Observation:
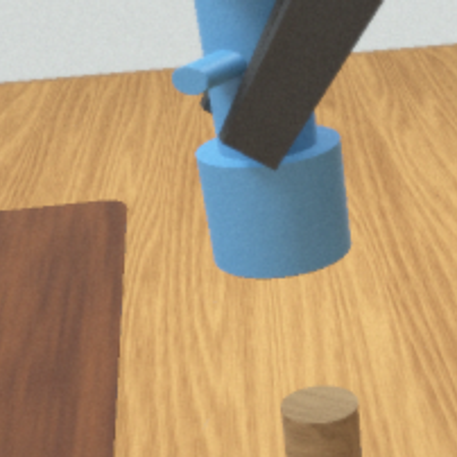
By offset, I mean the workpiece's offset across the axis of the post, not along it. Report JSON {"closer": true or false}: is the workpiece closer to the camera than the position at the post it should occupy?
{"closer": false}
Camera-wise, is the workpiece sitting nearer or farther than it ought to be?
farther
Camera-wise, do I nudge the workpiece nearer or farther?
nearer
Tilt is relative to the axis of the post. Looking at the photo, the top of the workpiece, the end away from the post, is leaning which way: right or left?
left
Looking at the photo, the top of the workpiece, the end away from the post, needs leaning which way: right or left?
right
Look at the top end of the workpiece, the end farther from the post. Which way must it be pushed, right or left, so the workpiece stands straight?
Right
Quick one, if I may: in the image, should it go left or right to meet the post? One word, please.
right
